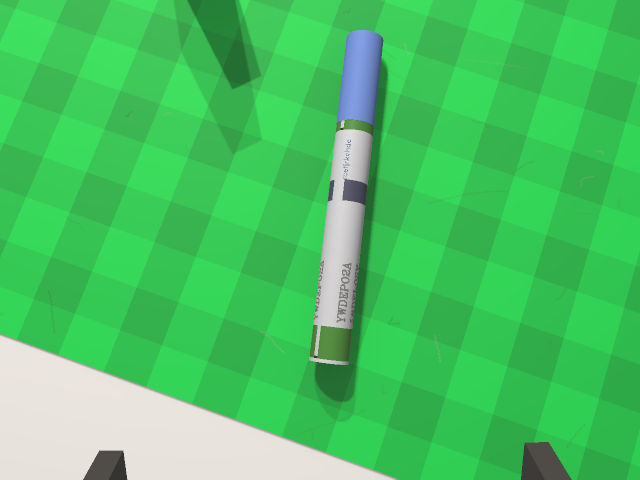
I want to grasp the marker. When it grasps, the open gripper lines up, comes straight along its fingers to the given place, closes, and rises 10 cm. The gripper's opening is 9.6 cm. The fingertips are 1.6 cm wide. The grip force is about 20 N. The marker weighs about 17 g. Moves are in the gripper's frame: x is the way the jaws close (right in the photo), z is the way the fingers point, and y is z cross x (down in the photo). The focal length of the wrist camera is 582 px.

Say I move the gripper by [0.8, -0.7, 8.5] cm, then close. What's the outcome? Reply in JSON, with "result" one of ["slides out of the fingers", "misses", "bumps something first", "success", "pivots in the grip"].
{"result": "misses"}

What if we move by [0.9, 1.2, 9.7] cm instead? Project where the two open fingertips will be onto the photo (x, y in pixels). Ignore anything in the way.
[225, 340] and [459, 336]
